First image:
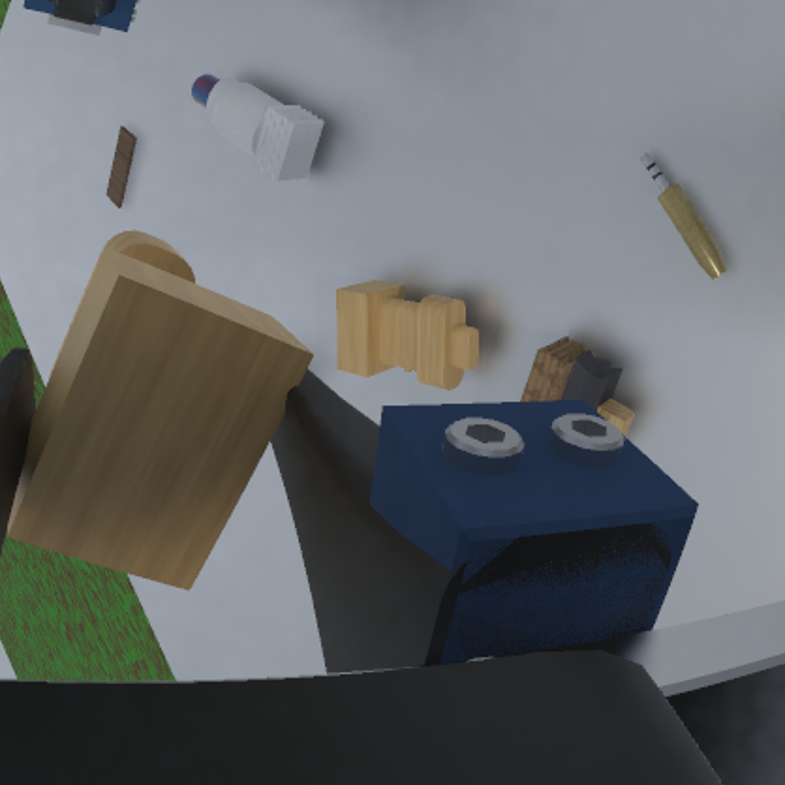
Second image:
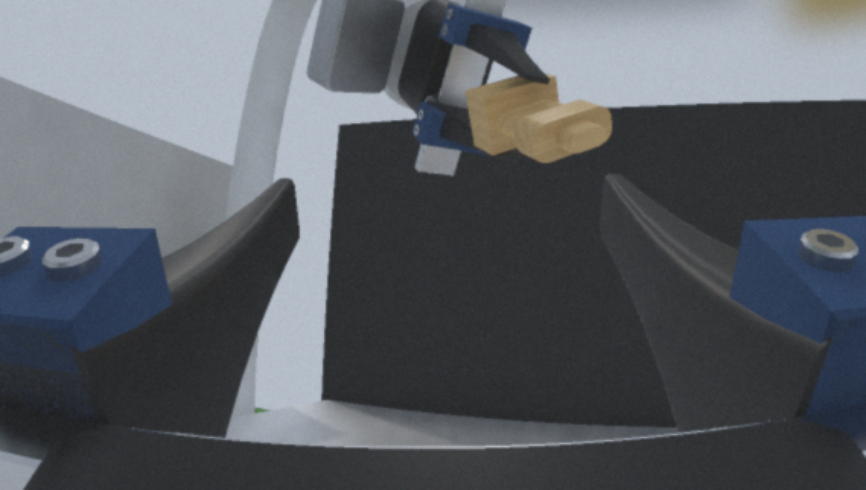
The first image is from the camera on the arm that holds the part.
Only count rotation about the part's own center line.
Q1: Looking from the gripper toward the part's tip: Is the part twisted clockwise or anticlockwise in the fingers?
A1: clockwise
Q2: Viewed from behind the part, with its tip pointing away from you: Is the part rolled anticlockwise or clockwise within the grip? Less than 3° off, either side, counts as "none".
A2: clockwise
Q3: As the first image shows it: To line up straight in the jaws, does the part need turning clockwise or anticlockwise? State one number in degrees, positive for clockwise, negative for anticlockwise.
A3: -25
